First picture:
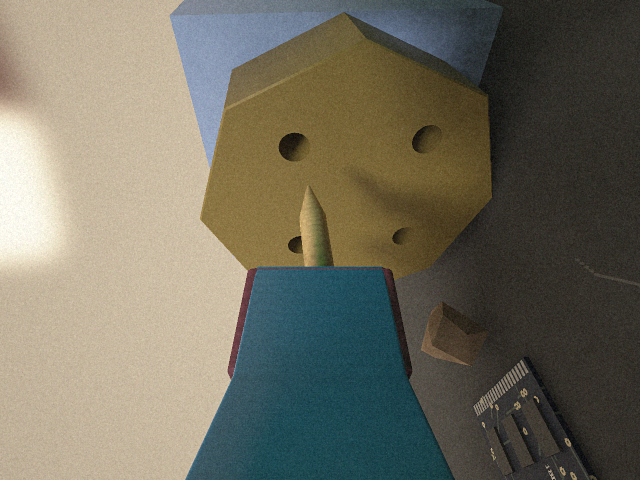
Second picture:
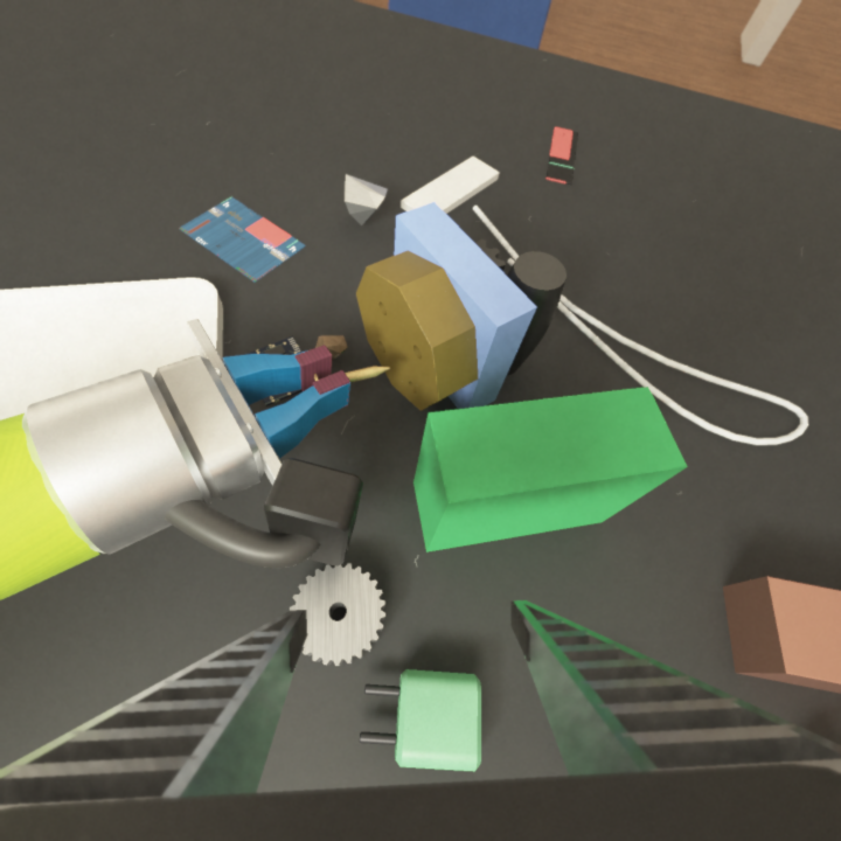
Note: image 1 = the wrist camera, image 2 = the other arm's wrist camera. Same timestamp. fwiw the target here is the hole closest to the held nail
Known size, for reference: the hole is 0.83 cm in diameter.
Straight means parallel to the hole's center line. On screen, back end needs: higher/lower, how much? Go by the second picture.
Lower, 13°

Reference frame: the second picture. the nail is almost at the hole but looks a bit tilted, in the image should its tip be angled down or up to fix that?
its tip should be angled up.

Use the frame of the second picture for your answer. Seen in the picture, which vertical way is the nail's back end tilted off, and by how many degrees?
Up, 13°

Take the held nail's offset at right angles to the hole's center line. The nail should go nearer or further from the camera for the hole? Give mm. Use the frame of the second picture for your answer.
Nearer, 2 mm.

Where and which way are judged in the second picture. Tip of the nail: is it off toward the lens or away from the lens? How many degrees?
Toward the lens, 8°

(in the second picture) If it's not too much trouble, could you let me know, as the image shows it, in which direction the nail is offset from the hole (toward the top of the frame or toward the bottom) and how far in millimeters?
Toward the bottom of the frame, 1 mm
